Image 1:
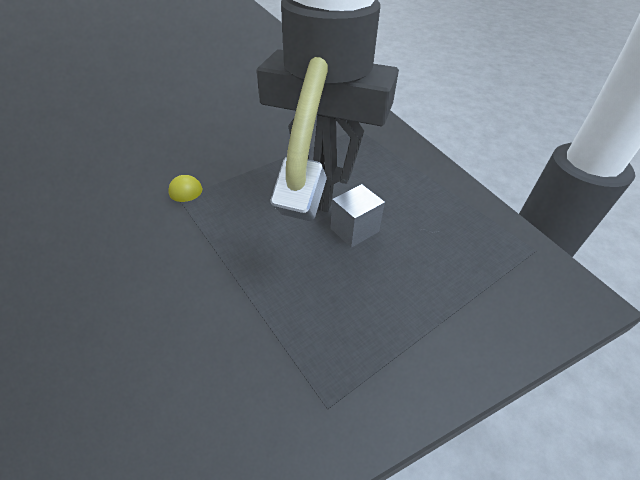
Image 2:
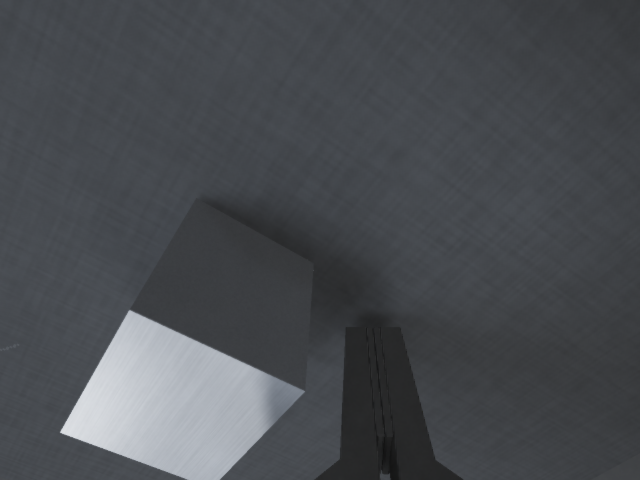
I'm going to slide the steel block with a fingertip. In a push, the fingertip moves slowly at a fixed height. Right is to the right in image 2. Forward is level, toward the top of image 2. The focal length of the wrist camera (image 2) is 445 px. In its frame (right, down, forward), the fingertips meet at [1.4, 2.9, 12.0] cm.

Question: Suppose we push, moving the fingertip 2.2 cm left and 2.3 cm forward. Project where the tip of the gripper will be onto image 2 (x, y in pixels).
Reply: [288, 276]

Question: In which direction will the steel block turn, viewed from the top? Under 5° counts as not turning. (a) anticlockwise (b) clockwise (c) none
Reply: a

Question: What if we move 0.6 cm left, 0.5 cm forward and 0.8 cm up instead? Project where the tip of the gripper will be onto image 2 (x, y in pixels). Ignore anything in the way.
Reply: [350, 355]

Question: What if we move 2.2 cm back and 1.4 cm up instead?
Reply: [370, 442]
